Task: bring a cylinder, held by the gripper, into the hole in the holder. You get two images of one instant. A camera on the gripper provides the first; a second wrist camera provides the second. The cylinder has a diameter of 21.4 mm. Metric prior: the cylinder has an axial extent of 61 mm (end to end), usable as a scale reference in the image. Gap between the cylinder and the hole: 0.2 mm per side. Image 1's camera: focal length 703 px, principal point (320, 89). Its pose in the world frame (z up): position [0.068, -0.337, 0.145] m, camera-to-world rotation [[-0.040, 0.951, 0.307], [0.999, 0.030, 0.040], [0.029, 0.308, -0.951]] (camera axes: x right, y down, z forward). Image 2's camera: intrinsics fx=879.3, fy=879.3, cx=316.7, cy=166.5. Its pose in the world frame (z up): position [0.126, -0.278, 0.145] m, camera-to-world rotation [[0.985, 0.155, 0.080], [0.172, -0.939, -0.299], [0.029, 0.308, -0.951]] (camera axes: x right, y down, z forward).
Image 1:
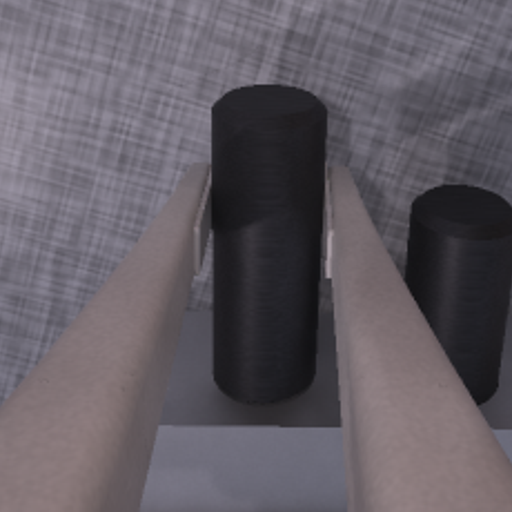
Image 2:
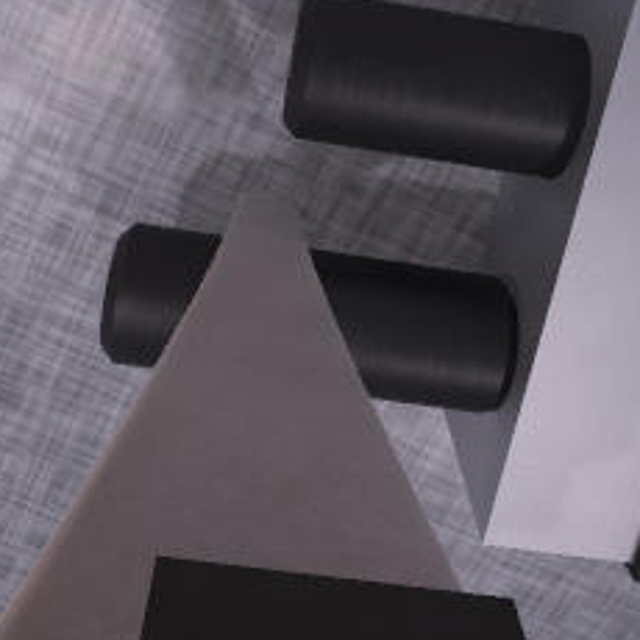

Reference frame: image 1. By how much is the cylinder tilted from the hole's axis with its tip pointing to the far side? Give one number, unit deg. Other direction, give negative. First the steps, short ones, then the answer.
Tip at (264, 373)
50 mm back along its center line: (269, 152)
If it were straight, that would be at (269, 152)
The difference has a component of 0.0 px to the far side
At about 2.1 px/mm, that's 0.0 / 2.1 = 0.0 mm
Its rear end leans asin(0.0 / 50) = 0° that way
Final answer: 0
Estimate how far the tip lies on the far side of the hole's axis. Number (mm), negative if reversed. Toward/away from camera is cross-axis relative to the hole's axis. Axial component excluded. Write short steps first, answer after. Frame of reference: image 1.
Image 1: tip at (264, 373), hole at (264, 368)
Image 2: tip at (499, 345), hole at (498, 341)
Let g be the gap along the axis, d the offset away from image 1's camera, and s the offset to the right in image 1
s ≈ 0.0 mm
In image 1 it looks -0.9 mm out along the axis: 0.77 g + 0.64 d = -0.9
In image 2 it looks -0.3 mm out along the axis: 0.95 g + 0.27 d - 0.13 s = -0.3
Solving: g = 0.1 mm, d = -1.6 mm
Final answer: -1.6
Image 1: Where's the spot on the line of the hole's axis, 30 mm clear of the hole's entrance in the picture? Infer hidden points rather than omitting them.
(267, 243)
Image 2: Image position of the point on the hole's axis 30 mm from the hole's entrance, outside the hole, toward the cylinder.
(312, 314)
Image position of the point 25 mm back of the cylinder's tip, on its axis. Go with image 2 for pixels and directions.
(343, 323)
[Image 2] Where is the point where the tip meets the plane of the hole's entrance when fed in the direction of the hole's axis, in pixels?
(500, 345)
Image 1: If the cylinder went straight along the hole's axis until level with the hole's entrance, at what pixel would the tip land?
(264, 373)
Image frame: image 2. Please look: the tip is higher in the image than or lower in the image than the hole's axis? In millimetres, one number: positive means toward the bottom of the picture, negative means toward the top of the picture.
0.7
